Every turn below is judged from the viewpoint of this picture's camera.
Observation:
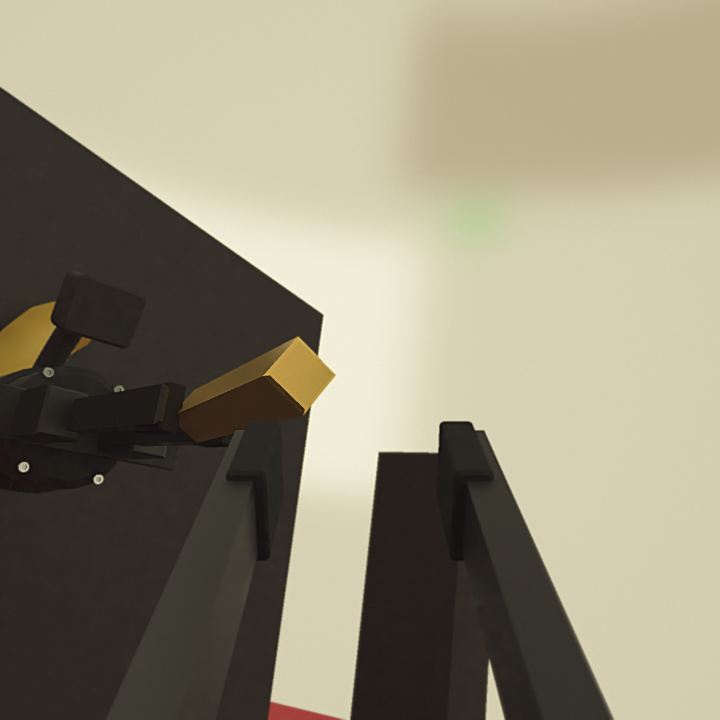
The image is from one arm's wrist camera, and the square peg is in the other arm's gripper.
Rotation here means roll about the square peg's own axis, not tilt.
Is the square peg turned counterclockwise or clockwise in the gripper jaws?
Clockwise
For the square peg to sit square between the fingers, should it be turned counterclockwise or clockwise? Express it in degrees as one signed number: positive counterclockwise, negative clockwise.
+31
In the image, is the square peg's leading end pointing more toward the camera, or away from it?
Toward
